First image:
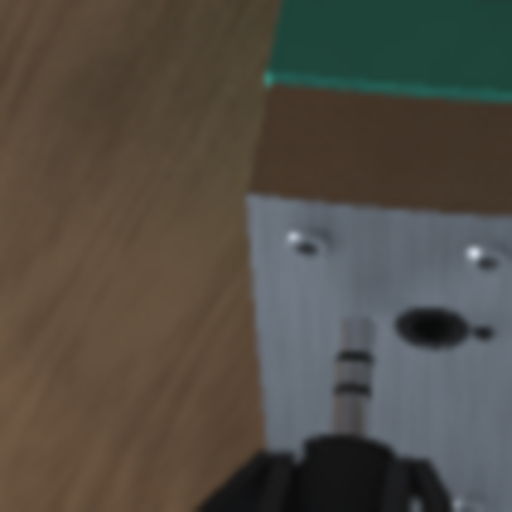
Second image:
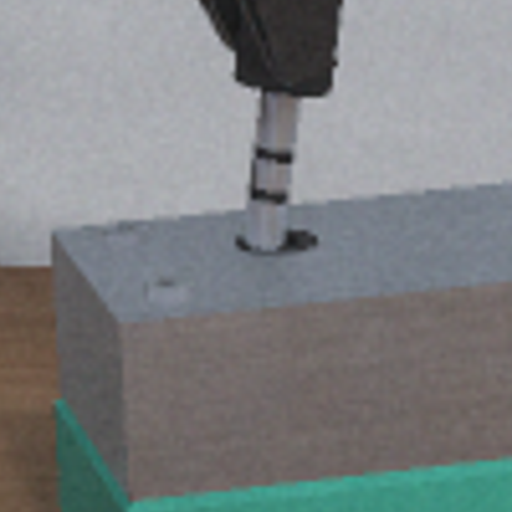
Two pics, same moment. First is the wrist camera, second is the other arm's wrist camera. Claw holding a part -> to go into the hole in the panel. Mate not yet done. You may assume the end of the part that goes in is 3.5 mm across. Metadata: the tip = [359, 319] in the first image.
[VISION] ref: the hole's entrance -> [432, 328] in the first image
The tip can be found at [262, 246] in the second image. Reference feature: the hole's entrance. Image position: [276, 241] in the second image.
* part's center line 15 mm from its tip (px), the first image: [347, 460]
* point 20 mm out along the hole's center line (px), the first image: [421, 498]
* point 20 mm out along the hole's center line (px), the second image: [264, 17]
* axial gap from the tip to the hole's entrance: 2 mm
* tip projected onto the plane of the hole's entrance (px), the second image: [263, 268]
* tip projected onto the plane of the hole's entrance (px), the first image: [360, 304]
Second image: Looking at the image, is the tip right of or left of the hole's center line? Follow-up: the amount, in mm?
left, 1 mm
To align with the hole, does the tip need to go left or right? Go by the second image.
right
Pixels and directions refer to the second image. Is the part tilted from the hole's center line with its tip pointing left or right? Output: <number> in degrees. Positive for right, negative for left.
-10
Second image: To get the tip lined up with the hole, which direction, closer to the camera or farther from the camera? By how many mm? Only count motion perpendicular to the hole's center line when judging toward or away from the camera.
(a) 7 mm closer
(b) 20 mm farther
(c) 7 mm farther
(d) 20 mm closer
c
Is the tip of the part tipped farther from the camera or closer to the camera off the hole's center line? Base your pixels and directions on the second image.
closer
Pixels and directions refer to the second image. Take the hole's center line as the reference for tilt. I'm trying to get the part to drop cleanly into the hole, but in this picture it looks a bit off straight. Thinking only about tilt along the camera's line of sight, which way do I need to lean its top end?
Toward the camera
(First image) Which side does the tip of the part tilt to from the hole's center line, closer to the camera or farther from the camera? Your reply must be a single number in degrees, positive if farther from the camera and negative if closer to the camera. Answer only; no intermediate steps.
-11
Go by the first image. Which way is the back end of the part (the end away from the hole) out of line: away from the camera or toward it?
Away from the camera
